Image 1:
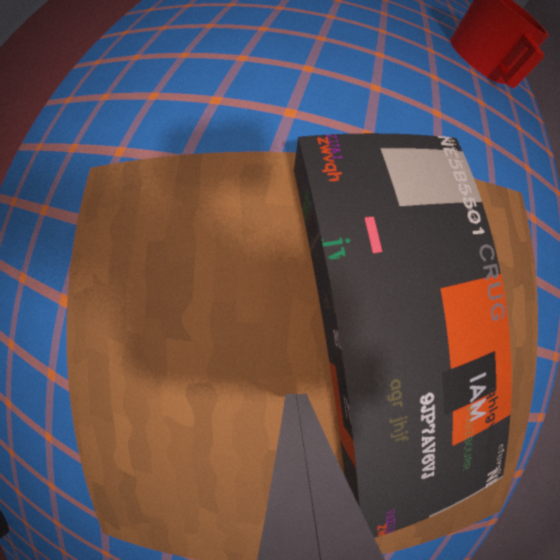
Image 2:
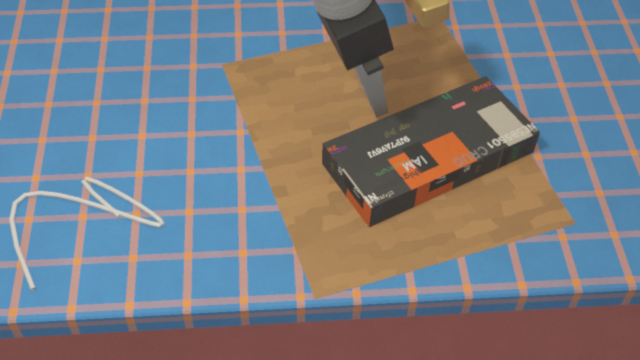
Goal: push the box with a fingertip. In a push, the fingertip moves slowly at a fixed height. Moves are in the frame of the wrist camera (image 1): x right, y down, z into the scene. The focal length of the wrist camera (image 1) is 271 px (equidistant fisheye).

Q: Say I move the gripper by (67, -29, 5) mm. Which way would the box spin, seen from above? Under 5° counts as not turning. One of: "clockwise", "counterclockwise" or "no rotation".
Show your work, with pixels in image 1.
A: The push goes from (295, 404) to (430, 334).
In image 1, it goes mostly right.
The center of mass is at (424, 337).
The push's line passes through the center of mass.
Pushing right, through the center of mass, slides it with almost no turn.
Answer: no rotation
